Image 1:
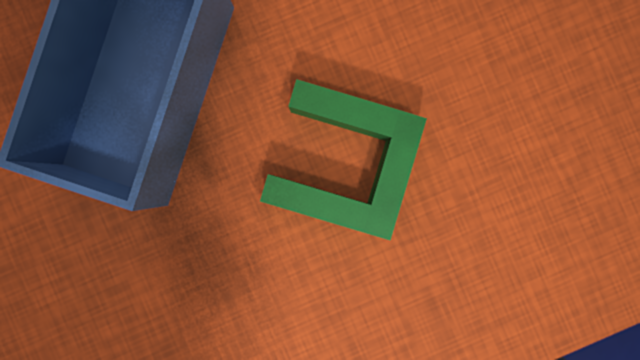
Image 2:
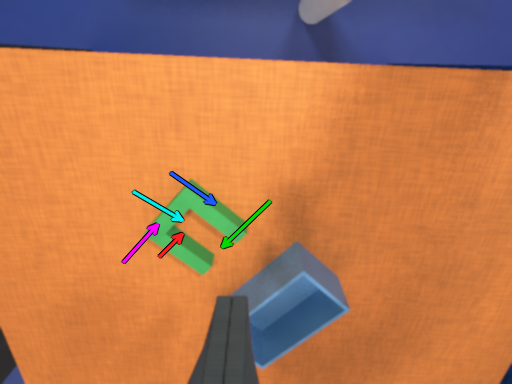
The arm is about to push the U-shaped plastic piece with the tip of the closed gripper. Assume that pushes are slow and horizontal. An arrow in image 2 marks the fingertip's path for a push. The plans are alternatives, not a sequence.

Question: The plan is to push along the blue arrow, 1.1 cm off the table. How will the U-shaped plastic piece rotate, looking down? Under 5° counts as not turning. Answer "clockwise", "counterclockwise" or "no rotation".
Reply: clockwise

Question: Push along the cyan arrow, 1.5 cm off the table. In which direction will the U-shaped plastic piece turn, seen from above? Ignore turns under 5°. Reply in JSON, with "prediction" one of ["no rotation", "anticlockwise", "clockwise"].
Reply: {"prediction": "no rotation"}

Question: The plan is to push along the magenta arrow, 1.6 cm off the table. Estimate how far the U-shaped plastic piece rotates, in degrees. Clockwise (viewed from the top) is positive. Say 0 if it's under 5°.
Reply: 18
